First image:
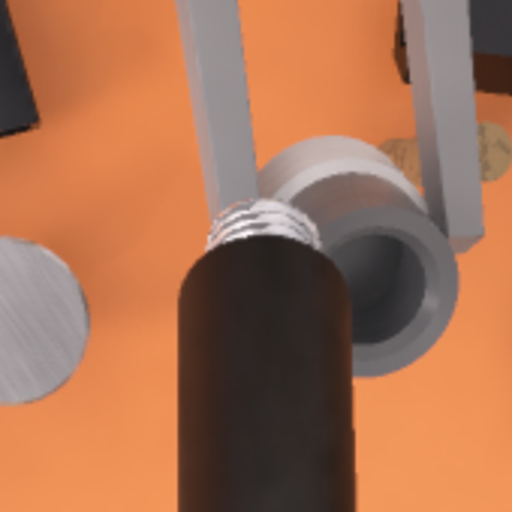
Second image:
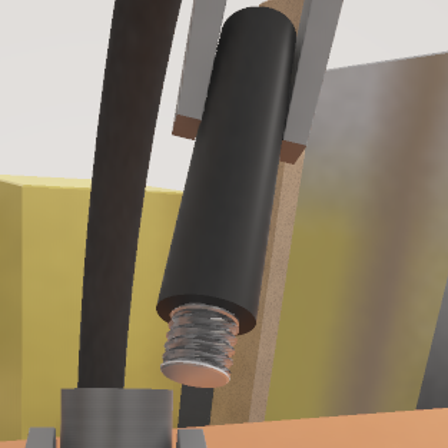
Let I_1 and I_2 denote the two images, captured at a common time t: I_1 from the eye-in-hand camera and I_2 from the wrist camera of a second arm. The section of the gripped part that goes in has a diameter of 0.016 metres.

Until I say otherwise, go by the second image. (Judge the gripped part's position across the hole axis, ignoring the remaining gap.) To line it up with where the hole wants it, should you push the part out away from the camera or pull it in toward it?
Push out
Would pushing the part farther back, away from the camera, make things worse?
No
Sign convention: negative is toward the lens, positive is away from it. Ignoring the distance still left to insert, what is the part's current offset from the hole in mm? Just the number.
-8.7
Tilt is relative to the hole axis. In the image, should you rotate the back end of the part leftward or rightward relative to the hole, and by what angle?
Leftward, 10°
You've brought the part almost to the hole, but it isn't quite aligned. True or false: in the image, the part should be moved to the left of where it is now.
True
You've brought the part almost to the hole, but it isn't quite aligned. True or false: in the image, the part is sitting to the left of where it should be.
False
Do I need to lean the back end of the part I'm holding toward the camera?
Yes.
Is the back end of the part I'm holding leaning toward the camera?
No.
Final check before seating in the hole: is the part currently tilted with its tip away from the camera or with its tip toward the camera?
It is tilted with its tip 15° toward the camera.
